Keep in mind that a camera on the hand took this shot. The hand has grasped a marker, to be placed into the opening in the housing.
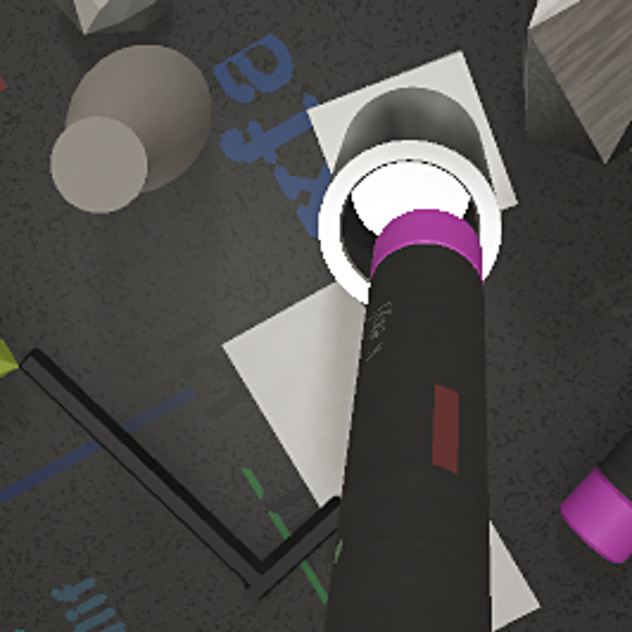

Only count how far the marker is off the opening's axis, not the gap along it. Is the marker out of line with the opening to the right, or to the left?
right
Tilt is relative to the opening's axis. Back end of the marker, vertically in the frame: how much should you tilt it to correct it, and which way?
13°, up
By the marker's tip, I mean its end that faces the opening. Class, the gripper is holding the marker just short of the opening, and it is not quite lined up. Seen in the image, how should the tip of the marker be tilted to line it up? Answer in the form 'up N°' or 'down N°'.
down 13°
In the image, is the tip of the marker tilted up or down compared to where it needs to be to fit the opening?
up
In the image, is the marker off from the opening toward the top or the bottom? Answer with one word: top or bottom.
bottom
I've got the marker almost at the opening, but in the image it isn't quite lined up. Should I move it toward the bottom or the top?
top
